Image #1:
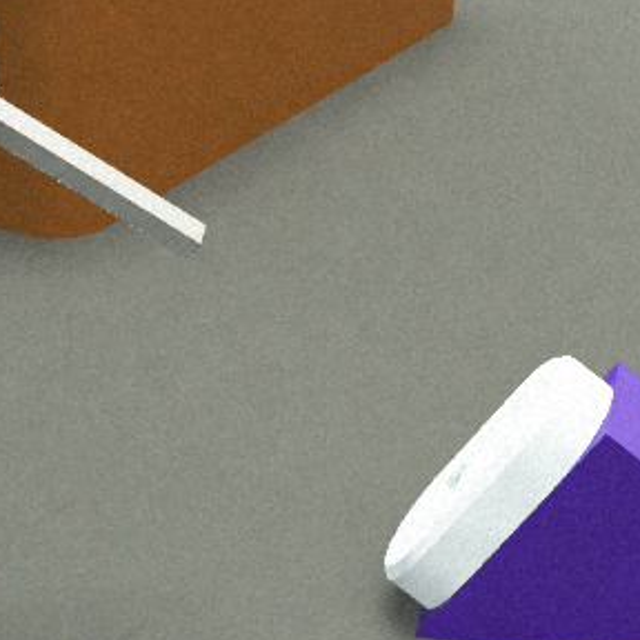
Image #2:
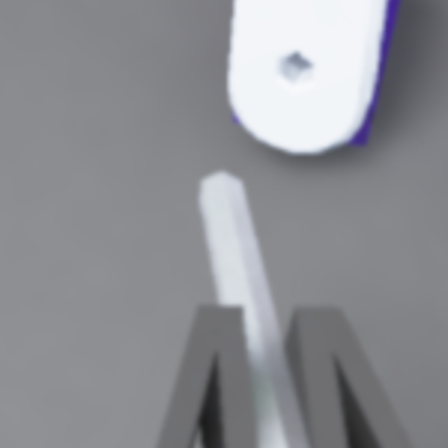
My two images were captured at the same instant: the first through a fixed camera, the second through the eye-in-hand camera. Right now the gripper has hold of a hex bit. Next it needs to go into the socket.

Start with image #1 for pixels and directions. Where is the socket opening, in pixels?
(450, 483)
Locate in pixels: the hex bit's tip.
(194, 241)
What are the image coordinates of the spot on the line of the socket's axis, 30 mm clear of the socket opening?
(259, 337)
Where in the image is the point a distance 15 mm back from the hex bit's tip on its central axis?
(96, 180)
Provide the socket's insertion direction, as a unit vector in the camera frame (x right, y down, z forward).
[0.78, 0.60, 0.17]
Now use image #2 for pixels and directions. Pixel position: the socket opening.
(295, 71)
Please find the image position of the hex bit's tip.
(220, 190)
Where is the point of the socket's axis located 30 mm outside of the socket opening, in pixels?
(246, 169)
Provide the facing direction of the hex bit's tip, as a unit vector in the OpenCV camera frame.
[0.01, -0.43, 0.90]
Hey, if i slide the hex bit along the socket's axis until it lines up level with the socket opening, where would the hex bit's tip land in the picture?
(297, 41)
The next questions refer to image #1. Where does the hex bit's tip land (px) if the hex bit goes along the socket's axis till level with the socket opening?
(474, 456)
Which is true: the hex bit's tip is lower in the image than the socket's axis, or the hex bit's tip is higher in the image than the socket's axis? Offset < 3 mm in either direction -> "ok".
higher
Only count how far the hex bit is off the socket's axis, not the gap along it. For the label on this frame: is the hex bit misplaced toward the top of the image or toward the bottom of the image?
Top
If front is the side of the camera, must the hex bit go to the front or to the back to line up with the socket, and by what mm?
To the back, 1.8 mm.
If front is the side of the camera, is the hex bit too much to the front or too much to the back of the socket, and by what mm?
Too much to the front, 1.8 mm.
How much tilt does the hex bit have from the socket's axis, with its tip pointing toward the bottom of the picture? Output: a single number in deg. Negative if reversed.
-5.5
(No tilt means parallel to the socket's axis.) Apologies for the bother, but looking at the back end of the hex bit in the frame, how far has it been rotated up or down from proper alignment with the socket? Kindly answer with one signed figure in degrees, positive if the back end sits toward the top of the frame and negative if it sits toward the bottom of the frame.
-5.5°
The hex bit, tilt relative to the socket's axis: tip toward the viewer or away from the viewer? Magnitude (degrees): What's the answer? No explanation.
away, 20.3°
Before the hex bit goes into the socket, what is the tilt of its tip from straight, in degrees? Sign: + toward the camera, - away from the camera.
-20.3°
